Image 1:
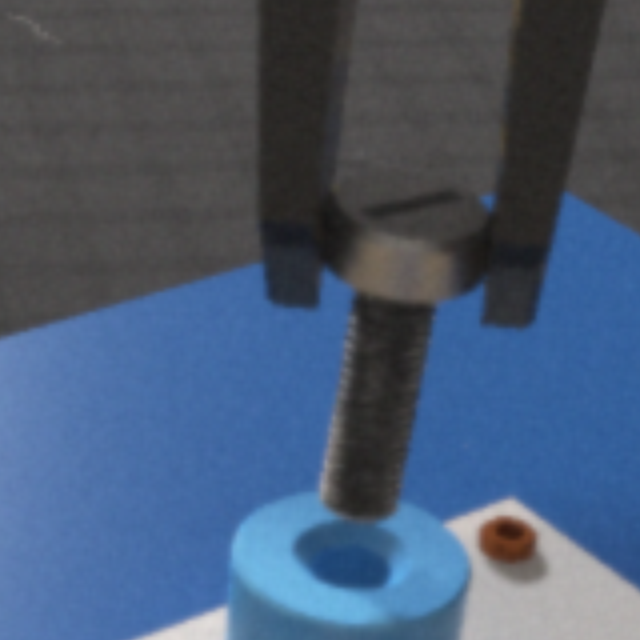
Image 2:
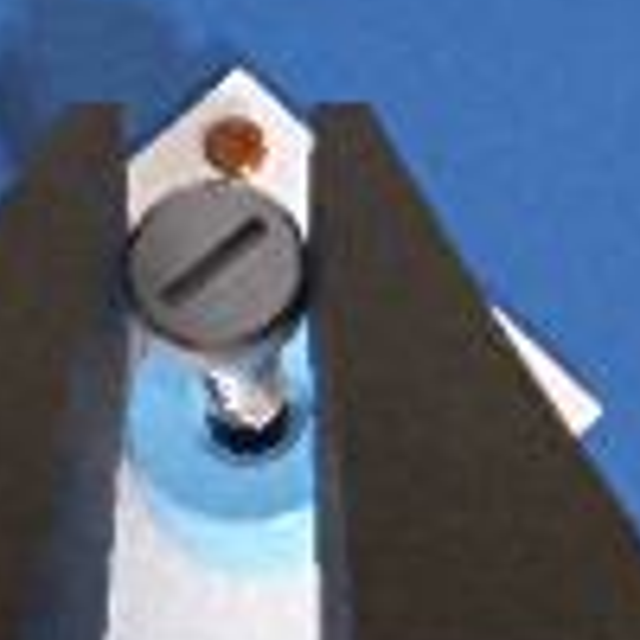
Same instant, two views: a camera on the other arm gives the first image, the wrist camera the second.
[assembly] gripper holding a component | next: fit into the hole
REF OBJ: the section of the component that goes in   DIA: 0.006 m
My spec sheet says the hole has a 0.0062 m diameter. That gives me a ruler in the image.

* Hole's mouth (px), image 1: [352, 554]
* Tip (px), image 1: [358, 502]
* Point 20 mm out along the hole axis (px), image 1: [382, 317]
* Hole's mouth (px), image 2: [247, 408]
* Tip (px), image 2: [245, 388]
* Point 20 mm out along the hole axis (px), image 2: [237, 310]
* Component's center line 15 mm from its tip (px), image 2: [227, 314]
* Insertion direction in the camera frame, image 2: [0.03, 0.40, 0.92]
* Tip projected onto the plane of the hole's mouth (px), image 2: [247, 408]
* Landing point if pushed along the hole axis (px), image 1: [351, 554]
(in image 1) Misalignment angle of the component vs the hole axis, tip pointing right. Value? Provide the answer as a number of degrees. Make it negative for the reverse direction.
-3
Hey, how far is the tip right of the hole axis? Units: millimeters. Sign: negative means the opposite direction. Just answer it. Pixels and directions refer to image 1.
0
